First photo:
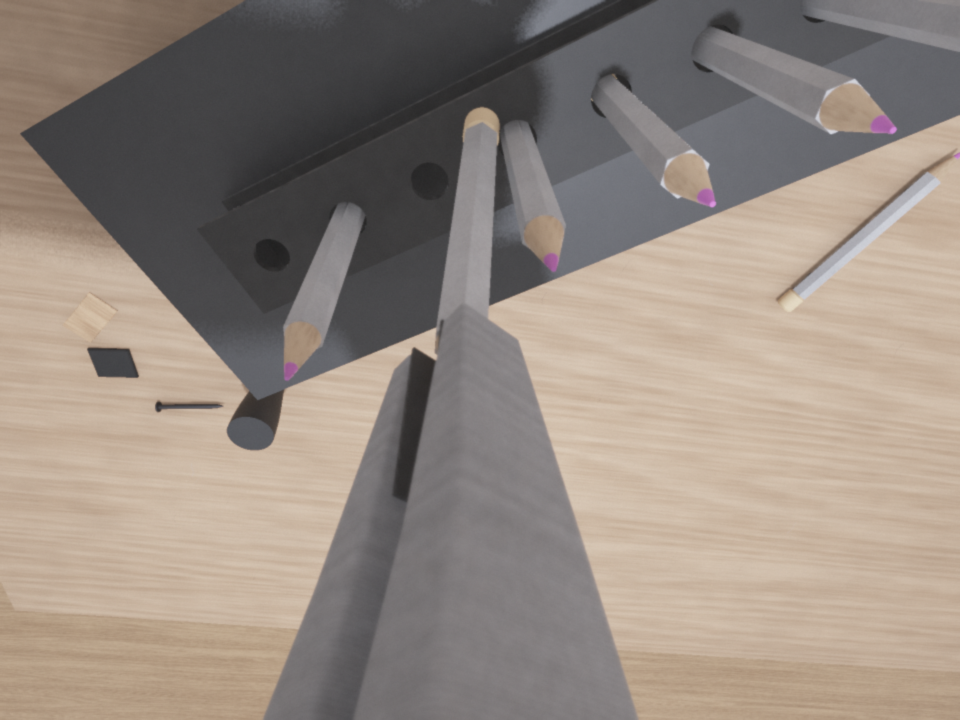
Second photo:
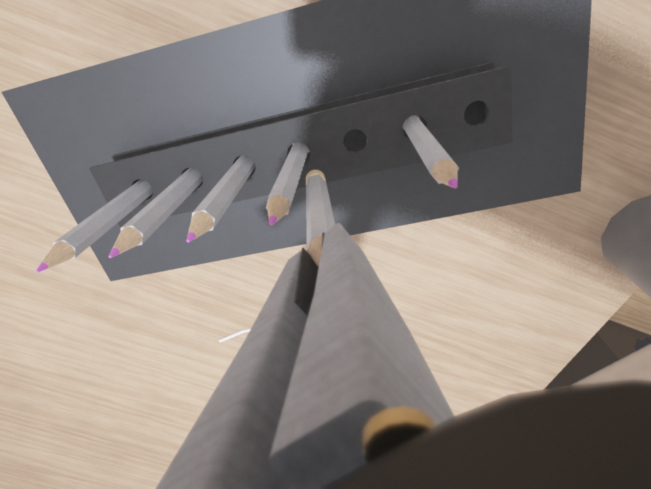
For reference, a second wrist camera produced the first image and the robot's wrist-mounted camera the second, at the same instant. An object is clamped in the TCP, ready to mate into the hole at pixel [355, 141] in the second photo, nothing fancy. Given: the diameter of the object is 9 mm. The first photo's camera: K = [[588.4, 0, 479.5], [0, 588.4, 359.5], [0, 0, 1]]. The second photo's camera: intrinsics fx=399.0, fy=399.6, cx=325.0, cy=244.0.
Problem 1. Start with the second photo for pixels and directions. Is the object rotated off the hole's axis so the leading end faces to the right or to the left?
left
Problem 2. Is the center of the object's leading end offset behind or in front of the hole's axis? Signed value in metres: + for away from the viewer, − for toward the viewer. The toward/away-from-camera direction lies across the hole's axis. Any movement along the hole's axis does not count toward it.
0.0165
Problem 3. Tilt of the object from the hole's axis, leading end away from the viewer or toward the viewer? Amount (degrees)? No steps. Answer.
away, 7 degrees
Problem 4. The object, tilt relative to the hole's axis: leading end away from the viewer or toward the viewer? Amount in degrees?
away, 7 degrees
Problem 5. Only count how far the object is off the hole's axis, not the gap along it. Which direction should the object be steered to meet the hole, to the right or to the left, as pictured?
It should be steered to the right.
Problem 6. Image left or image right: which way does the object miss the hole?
Image left
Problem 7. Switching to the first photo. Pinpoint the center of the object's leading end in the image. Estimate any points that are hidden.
(482, 123)
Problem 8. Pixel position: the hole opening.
(429, 181)
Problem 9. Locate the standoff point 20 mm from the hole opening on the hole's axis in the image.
(426, 207)
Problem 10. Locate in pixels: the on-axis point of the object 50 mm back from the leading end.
(472, 224)
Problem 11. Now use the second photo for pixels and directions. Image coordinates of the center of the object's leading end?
(315, 179)
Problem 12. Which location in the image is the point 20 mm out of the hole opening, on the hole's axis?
(356, 153)
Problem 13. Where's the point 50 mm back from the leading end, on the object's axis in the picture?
(318, 210)
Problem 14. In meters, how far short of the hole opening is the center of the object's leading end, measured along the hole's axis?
0.0097 m
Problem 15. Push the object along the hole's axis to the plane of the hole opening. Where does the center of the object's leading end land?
(316, 172)
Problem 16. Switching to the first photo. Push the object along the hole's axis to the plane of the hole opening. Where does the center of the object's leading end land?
(481, 114)
